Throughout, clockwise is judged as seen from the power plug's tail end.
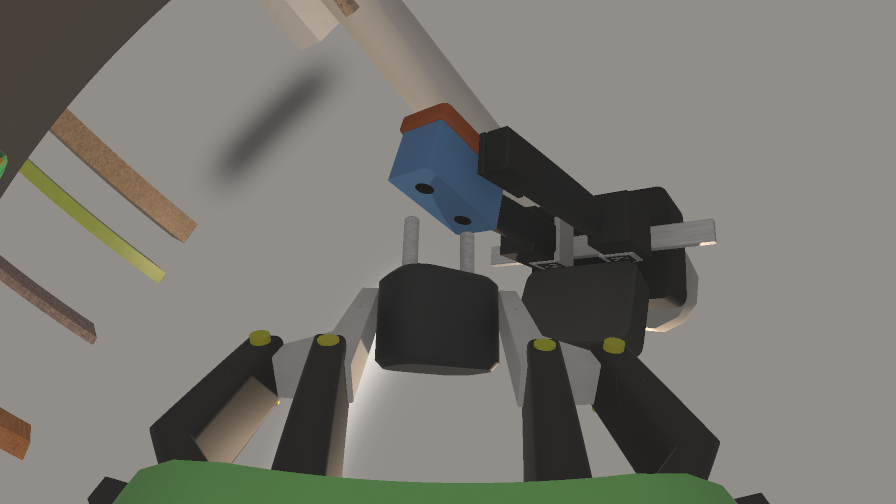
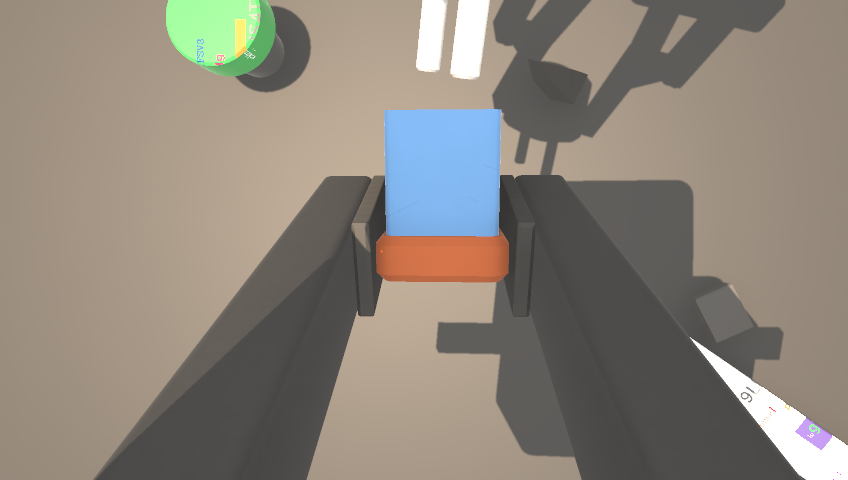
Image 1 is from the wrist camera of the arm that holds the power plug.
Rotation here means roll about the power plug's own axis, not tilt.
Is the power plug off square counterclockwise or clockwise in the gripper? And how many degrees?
Clockwise, 31°

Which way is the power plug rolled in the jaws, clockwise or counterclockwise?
Clockwise
